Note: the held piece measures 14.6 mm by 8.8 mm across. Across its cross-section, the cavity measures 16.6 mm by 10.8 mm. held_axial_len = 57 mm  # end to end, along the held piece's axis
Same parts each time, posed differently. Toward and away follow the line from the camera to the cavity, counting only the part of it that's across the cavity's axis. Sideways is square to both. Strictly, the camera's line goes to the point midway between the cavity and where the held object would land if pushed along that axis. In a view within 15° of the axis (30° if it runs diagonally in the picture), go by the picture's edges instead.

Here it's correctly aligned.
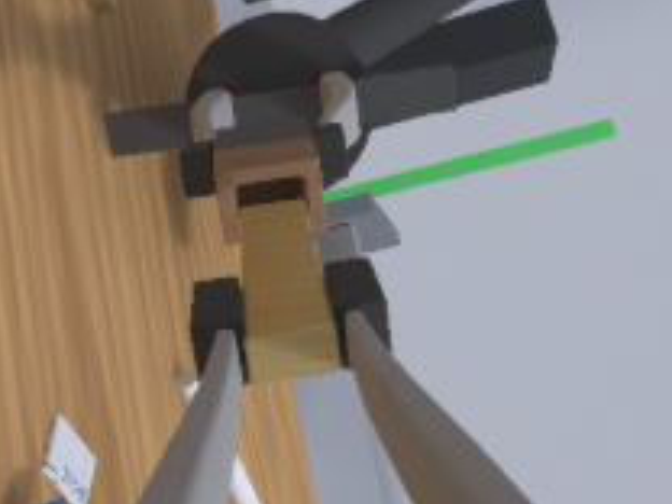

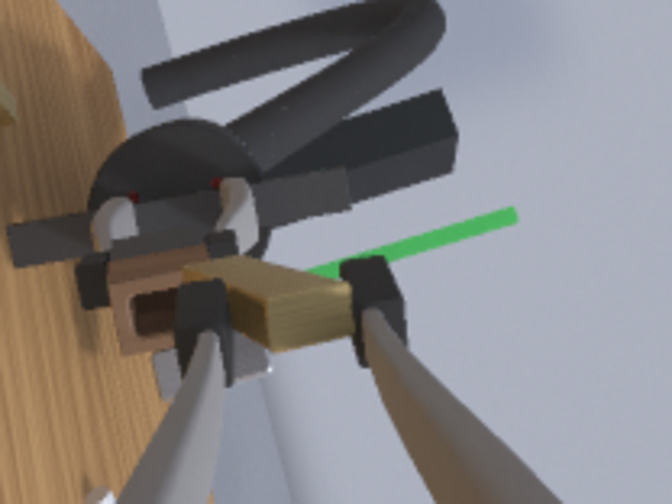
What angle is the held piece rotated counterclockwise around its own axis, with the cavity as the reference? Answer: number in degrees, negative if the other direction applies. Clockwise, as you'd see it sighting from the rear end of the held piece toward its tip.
-3

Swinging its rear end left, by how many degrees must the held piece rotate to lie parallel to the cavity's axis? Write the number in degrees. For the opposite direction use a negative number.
+12

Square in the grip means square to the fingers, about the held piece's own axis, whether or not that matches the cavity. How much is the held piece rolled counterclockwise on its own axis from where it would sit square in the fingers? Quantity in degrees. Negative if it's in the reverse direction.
0

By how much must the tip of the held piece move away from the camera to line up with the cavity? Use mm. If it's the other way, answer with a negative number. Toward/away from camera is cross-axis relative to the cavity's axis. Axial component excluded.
+10.2

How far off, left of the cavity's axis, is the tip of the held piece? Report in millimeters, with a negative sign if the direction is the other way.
-12.4

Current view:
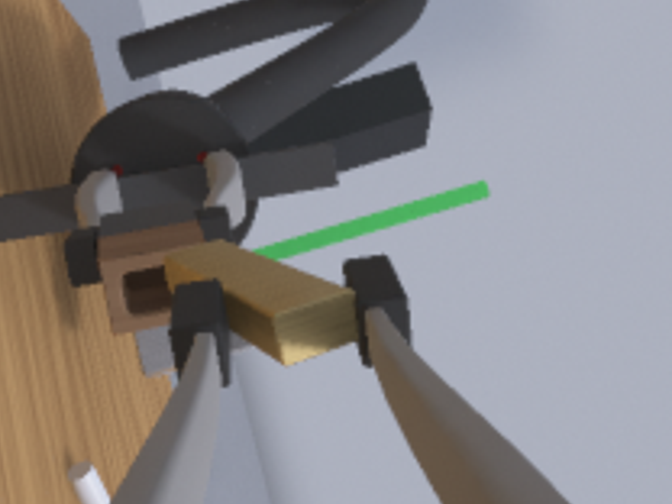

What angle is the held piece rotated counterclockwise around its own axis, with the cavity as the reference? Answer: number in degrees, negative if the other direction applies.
+1

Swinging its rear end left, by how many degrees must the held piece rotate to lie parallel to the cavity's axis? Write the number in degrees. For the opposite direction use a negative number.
+15

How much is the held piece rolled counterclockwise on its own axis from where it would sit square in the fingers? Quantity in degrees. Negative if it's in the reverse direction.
+2

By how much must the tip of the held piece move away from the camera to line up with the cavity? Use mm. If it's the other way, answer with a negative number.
+7.4

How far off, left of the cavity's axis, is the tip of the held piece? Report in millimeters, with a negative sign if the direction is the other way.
-9.5

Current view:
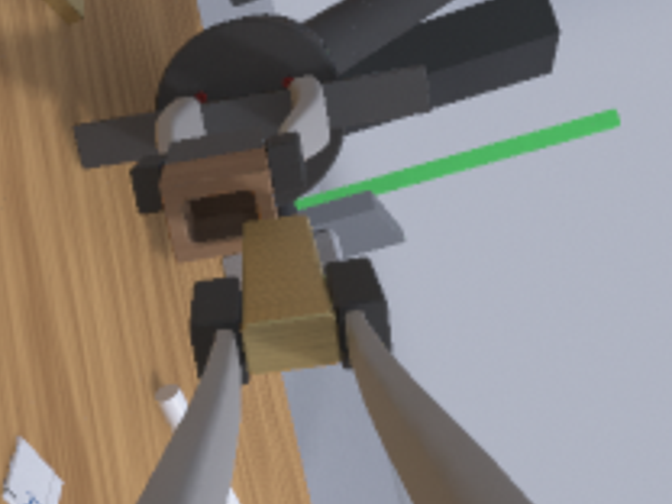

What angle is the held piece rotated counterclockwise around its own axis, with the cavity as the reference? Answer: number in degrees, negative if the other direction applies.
-2

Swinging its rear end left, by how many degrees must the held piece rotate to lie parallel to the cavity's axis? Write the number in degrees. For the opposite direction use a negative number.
-1

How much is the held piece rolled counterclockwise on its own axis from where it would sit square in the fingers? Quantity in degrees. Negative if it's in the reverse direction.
0

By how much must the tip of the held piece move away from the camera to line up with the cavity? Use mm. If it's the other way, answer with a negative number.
-3.3

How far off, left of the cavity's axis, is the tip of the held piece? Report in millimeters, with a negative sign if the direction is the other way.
-12.4

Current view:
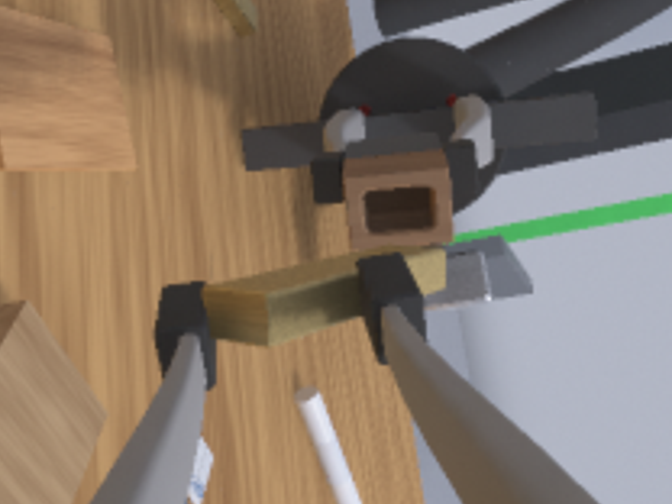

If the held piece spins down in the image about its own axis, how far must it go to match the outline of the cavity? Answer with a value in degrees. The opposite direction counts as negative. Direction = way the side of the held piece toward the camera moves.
0

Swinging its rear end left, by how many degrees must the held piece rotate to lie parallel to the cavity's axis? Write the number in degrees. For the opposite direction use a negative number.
-31

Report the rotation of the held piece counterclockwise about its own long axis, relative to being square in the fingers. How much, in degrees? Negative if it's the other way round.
-8

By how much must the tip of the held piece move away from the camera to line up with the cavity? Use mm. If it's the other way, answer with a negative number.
-4.9

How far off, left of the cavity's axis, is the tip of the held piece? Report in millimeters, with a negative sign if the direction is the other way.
-2.0

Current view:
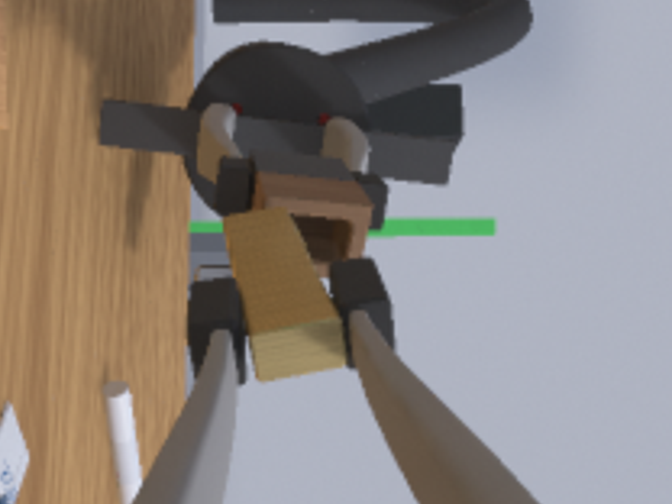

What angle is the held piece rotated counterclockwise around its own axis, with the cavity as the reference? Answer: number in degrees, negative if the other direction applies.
+16

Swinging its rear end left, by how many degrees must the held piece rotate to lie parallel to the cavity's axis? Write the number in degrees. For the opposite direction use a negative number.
+2

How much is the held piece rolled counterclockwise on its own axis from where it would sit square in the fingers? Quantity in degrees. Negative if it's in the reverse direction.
0

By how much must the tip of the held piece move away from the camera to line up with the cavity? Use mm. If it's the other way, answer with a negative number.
+8.1

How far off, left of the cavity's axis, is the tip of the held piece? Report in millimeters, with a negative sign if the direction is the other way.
+11.3

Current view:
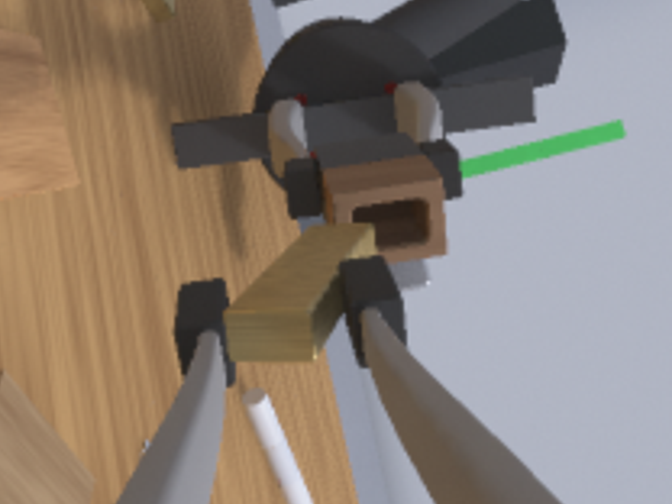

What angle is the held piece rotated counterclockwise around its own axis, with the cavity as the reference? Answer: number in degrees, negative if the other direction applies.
0

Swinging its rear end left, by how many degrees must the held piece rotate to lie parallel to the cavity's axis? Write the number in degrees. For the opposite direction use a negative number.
-15

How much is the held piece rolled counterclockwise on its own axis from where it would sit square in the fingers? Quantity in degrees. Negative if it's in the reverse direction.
-2

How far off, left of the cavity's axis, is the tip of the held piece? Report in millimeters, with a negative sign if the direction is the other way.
+11.3

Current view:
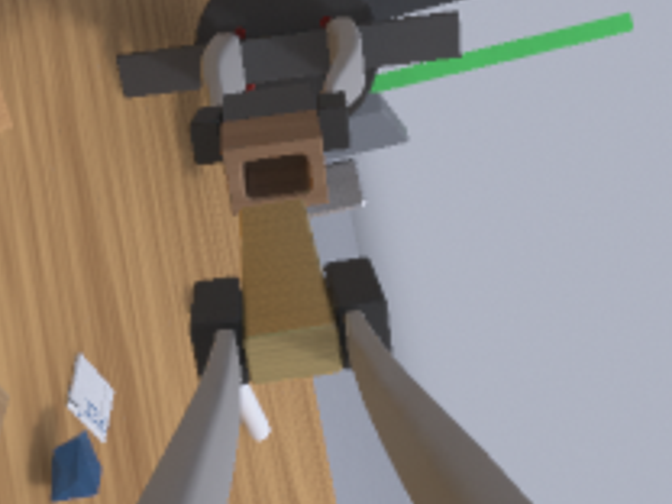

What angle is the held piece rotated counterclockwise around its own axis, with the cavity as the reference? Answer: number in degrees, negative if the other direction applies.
0

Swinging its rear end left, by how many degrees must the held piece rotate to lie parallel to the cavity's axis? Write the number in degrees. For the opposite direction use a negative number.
+1

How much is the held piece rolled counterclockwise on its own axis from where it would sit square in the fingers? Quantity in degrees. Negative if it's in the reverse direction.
0

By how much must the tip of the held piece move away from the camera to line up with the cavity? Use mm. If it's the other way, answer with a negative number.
+2.1

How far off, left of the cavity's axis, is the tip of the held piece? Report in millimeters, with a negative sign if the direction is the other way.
+1.4
